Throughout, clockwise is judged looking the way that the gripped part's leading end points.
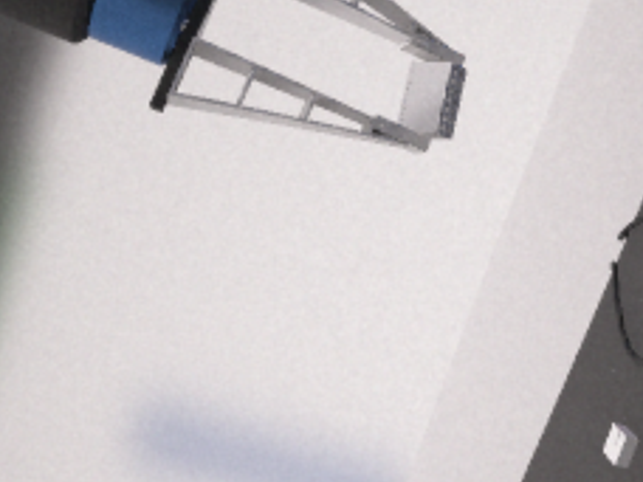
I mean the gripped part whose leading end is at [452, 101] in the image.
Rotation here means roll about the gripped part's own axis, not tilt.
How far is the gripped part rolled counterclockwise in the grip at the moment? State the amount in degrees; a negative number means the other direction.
-9
